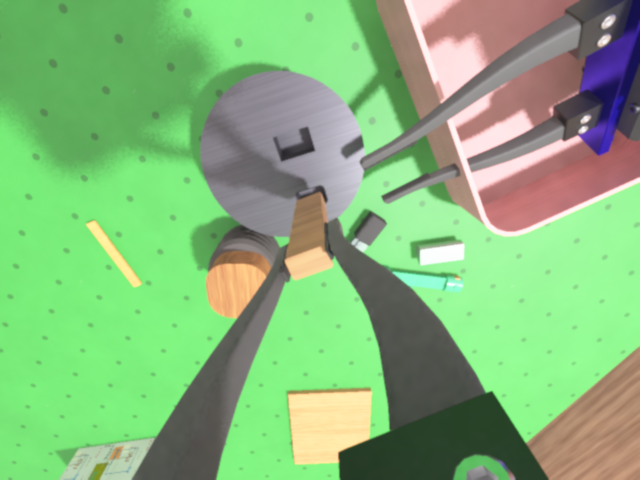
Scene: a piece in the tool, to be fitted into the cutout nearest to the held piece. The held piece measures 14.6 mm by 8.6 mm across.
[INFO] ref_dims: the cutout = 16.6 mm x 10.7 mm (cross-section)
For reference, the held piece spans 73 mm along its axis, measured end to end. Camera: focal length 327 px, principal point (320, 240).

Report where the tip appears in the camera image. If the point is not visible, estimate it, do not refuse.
(310, 203)
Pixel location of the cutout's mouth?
(311, 197)
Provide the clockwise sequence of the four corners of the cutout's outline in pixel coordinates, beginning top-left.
(295, 193), (322, 185), (327, 202), (301, 209)
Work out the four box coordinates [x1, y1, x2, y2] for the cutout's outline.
[295, 185, 327, 209]
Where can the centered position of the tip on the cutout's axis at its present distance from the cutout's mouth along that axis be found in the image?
(311, 208)
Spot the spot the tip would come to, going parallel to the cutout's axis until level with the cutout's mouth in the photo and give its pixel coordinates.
(310, 193)
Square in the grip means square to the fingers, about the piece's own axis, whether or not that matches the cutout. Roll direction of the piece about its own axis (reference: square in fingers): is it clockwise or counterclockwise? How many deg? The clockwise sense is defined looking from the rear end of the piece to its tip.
8° clockwise
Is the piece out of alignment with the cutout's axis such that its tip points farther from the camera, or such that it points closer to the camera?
Farther
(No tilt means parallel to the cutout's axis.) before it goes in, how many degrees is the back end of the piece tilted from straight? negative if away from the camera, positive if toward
+2°
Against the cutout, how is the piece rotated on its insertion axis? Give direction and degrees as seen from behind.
Anticlockwise 4°
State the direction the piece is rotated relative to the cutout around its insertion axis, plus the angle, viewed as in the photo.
counterclockwise, 4°
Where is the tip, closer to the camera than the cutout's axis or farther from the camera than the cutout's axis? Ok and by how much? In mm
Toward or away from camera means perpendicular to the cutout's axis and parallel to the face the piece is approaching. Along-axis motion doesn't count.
3 mm closer
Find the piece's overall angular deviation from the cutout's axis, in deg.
2
